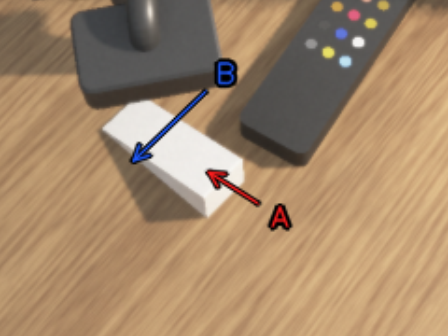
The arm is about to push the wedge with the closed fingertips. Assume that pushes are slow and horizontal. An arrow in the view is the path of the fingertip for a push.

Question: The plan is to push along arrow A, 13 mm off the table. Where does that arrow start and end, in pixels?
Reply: From (258, 203) to (209, 172)

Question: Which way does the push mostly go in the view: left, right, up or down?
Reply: left

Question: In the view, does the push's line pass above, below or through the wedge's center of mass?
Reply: Through it

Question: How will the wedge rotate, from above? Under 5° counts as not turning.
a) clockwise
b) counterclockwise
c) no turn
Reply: c
